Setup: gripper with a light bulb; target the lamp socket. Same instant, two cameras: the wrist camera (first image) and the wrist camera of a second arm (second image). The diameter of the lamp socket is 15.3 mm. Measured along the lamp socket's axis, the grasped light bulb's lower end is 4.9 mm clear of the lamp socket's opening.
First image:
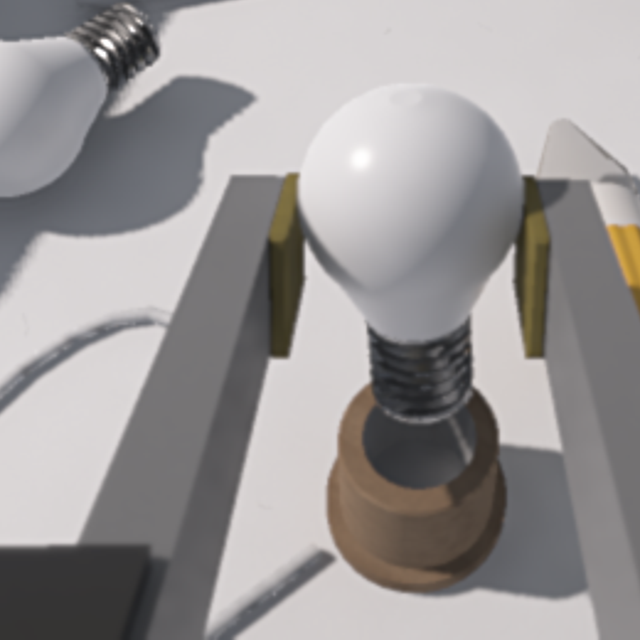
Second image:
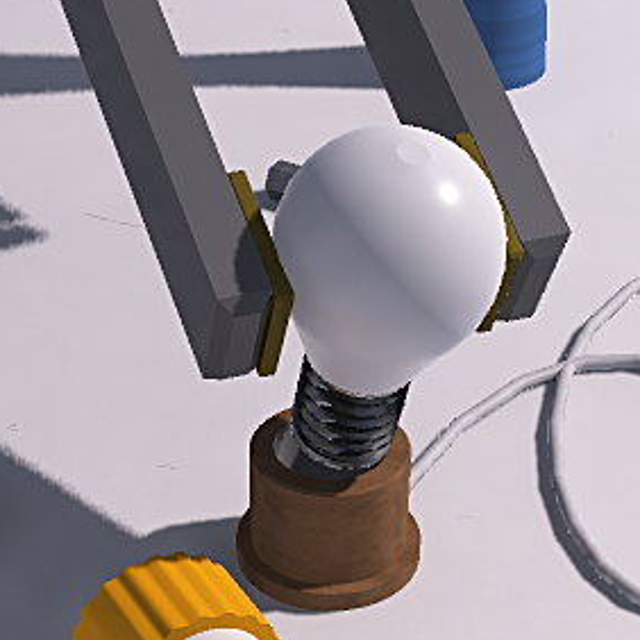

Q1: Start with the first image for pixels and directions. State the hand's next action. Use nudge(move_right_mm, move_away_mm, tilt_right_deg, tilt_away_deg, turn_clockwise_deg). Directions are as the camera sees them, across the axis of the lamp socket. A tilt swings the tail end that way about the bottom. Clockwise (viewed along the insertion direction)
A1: nudge(-0.2, -4.2, 4, -14, 0)
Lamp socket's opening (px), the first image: [419, 435]
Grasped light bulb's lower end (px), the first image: [422, 387]
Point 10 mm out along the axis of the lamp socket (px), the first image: [420, 393]
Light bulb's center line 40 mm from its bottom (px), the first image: [407, 128]
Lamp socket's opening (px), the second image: [330, 445]
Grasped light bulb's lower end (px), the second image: [340, 432]
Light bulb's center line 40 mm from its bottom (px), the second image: [405, 183]
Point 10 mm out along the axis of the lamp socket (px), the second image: [332, 381]
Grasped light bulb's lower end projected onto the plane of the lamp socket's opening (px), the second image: [339, 463]
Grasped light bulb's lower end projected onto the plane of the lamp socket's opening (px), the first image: [422, 407]
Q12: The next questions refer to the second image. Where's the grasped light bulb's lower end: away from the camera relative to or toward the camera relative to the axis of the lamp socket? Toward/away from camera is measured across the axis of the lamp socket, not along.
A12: Toward
